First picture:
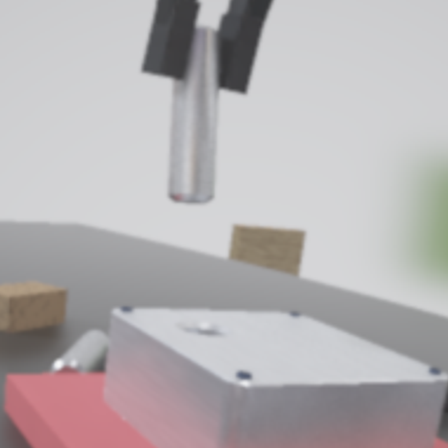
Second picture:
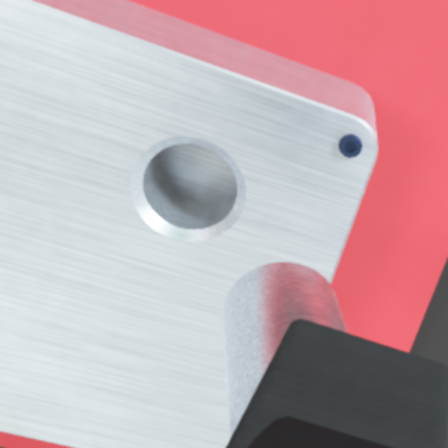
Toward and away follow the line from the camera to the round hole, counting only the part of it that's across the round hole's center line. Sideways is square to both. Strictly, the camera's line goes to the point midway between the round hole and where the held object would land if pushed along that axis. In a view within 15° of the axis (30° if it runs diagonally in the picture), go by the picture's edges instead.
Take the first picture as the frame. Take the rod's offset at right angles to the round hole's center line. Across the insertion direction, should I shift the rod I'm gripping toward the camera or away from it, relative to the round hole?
I should shift it toward the camera.
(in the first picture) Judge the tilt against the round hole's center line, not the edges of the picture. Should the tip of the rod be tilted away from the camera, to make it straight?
Yes
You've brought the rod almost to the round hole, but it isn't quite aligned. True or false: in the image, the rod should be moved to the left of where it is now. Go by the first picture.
False
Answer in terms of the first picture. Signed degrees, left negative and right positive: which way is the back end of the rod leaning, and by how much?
-6°
